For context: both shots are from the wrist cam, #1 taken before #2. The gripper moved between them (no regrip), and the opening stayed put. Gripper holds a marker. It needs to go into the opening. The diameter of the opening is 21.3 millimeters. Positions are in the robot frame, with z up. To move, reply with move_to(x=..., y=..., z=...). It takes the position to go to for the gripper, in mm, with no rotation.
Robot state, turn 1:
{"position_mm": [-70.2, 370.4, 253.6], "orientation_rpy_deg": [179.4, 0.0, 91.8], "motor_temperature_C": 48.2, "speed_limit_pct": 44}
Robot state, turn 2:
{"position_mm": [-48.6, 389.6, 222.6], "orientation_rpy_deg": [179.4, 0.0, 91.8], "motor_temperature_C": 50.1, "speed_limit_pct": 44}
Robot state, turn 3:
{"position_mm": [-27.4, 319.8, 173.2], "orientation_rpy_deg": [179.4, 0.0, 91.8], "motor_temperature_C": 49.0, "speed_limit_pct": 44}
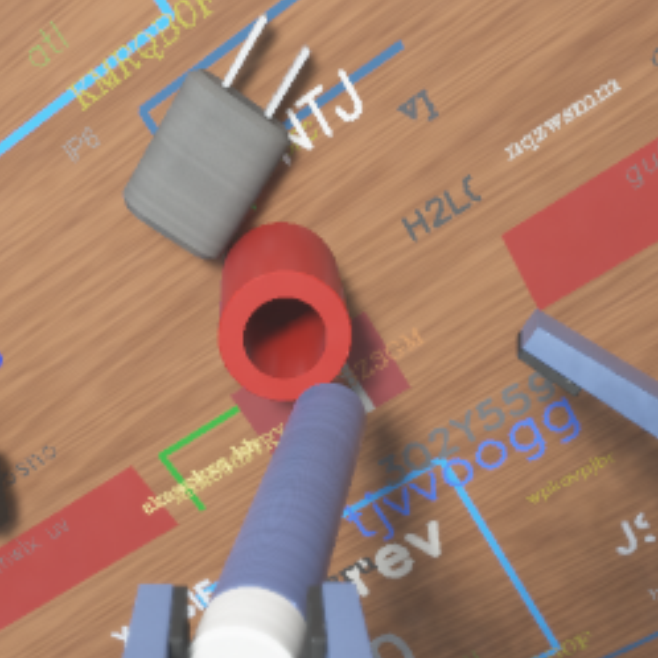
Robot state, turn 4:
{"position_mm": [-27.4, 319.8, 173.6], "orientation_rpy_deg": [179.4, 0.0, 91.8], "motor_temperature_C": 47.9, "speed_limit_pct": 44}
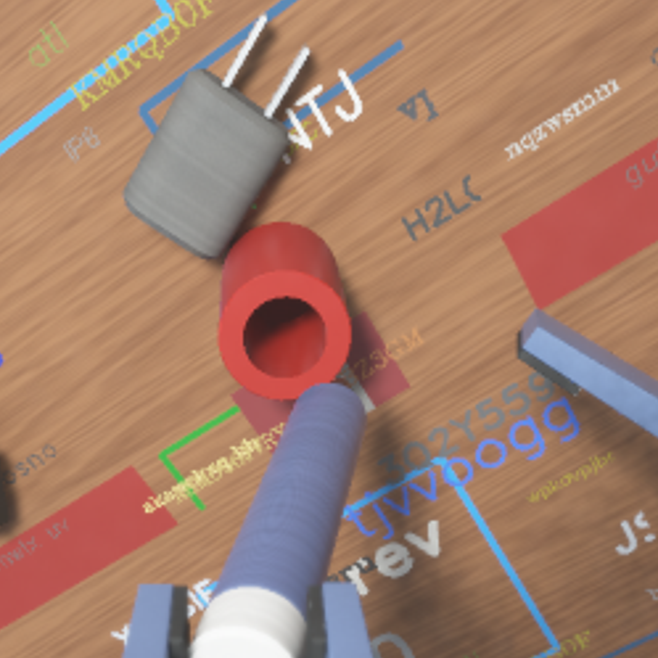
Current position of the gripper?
[-27.4, 319.8, 173.6]

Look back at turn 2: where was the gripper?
[-48.6, 389.6, 222.6]

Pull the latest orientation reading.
[179.4, 0.0, 91.8]
